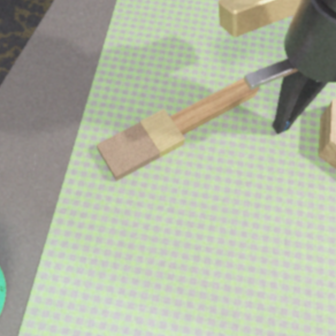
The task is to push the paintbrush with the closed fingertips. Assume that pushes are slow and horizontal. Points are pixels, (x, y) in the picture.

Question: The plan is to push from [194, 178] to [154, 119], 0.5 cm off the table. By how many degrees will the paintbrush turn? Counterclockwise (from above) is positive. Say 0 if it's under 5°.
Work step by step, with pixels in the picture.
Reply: In the picture, it goes mostly up.
The center of mass is at [173, 127].
The push's line passes left of the center of mass.
Pushing up, left of the center of mass, turns it clockwise.
Answer: -24
